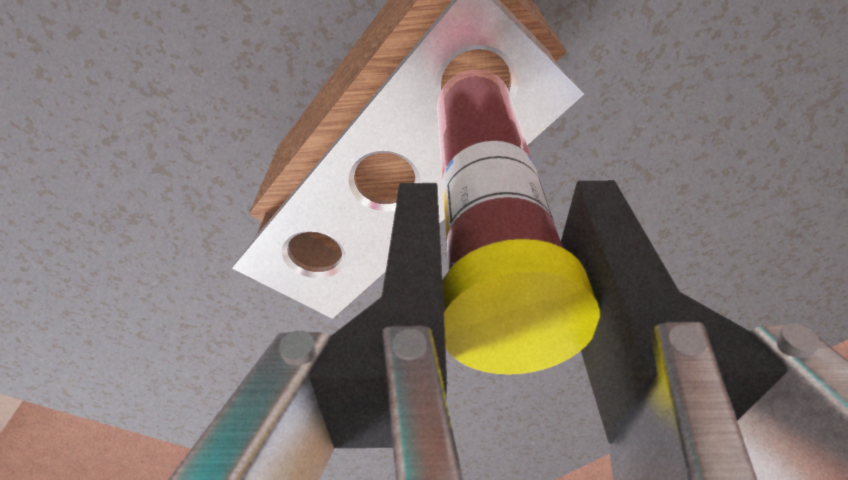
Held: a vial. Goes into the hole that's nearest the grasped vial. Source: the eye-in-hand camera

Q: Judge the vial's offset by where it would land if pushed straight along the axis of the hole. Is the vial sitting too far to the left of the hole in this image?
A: Yes
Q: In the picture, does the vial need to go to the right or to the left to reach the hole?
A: It needs to go to the right.
